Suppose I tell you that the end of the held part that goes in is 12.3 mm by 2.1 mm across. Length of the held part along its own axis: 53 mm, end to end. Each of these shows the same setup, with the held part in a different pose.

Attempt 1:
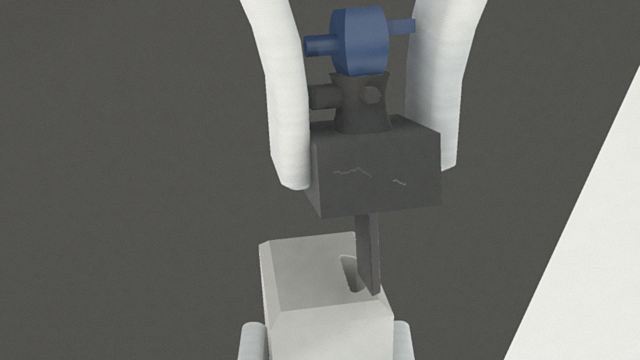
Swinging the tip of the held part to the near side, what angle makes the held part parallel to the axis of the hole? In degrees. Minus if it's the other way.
-12
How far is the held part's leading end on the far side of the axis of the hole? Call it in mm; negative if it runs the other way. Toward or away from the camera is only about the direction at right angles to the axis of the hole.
-10.0

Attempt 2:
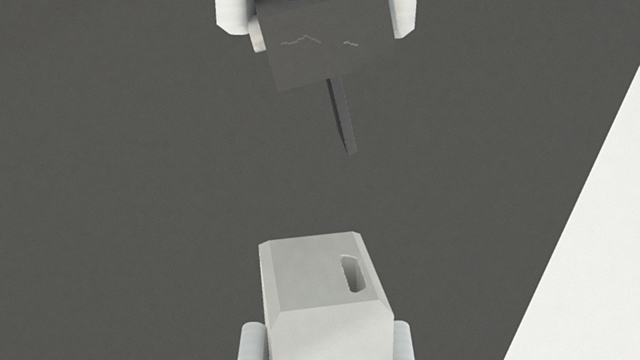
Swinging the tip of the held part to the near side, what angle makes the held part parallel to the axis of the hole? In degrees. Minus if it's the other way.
+2
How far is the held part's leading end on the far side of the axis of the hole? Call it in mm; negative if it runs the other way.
+4.7

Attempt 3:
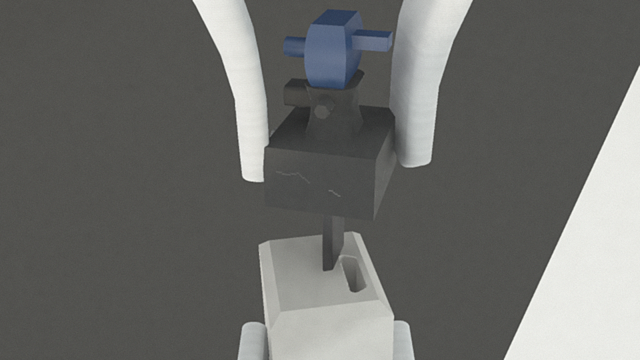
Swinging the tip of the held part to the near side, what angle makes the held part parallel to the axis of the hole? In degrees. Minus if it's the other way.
+2
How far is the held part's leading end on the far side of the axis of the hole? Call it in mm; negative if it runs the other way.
+4.4

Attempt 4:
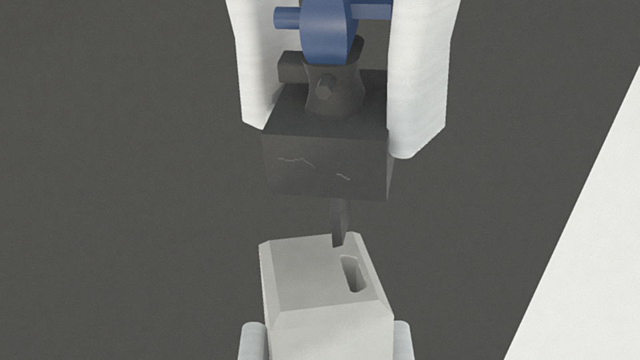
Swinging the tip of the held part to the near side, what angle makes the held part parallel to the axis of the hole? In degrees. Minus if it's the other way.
+10
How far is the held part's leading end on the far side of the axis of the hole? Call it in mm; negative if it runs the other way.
+1.8

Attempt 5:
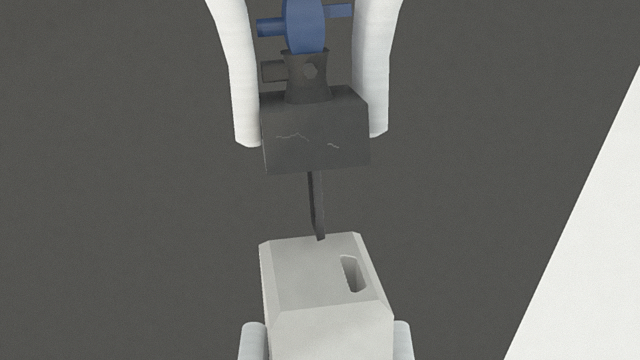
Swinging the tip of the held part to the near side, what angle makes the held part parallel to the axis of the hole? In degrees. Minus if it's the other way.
-8
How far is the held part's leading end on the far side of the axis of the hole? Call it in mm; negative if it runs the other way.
+12.8

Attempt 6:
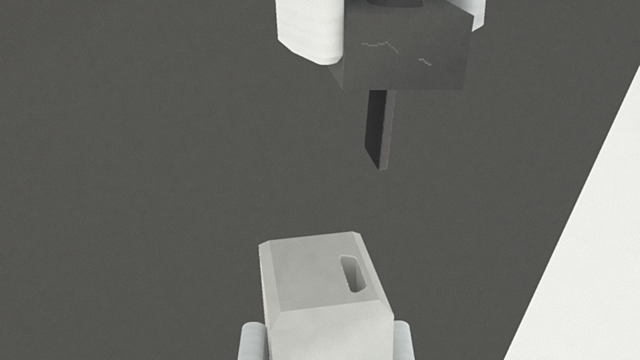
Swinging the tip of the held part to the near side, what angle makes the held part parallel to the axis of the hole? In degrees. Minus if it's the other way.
-1
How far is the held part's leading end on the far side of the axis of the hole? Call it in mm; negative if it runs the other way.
+3.3

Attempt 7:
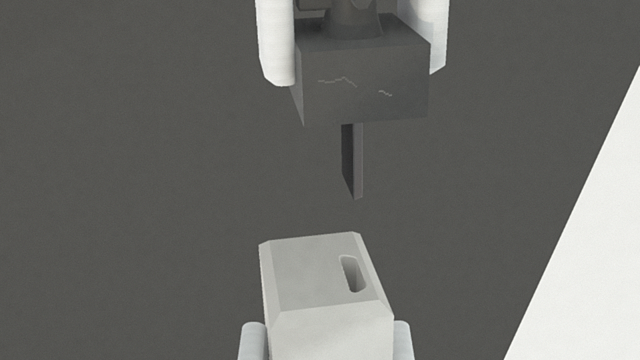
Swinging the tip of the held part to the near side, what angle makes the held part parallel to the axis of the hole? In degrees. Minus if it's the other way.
0
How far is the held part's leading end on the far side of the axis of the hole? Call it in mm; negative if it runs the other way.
0.0

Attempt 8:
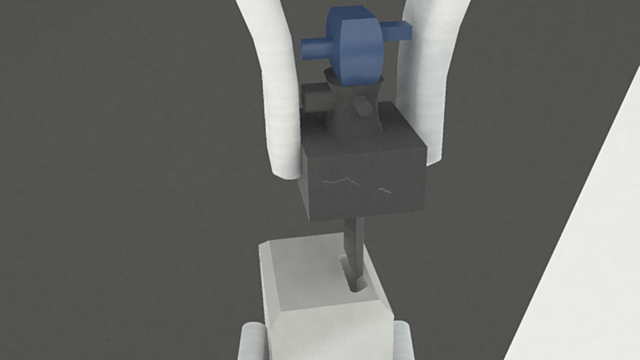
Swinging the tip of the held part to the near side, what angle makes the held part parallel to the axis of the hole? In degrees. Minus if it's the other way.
0
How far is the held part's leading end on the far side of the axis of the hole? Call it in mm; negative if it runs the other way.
-0.3
